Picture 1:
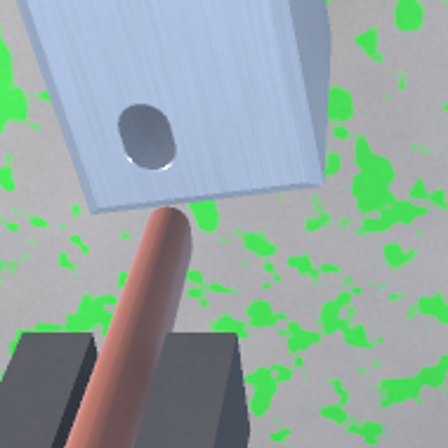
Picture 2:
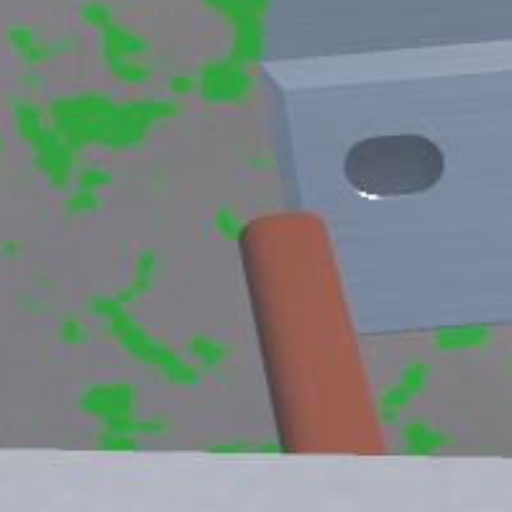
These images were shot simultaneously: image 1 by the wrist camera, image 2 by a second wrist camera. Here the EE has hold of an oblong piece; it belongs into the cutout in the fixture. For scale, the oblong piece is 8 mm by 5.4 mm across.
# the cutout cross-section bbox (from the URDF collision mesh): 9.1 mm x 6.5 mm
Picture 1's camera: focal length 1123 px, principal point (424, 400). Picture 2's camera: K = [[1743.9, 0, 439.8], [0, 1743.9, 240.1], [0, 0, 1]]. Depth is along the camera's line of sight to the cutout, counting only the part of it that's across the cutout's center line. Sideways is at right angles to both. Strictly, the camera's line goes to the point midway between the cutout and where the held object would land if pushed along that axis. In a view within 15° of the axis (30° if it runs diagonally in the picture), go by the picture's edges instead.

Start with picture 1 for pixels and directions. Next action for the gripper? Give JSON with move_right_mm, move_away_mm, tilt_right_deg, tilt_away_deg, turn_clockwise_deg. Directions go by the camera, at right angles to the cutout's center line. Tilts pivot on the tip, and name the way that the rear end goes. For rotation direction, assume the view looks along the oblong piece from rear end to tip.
{"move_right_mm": -6.0, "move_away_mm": -8.2, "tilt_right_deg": 2, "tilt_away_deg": 12, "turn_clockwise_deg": -6}
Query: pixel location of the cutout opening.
(147, 138)
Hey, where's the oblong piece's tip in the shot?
(170, 235)
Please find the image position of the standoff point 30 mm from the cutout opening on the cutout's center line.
(106, 268)
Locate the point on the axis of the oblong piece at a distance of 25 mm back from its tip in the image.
(146, 316)
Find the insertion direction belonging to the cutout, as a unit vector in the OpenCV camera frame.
[-0.04, -0.64, 0.77]
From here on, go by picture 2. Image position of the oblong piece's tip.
(282, 235)
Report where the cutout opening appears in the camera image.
(394, 167)
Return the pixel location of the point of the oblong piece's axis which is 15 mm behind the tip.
(308, 346)
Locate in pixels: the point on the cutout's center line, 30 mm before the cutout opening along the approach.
(393, 378)
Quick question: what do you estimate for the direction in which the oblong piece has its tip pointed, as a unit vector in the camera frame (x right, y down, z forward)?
[-0.21, -0.61, 0.76]
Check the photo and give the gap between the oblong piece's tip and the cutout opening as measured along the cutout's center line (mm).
7
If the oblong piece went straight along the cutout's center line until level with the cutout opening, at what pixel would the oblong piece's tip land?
(286, 188)
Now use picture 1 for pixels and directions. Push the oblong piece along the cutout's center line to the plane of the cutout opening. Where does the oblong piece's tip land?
(177, 206)
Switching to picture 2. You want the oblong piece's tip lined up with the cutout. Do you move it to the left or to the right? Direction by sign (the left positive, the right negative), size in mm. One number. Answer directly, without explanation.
-10
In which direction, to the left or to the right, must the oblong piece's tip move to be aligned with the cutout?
Right
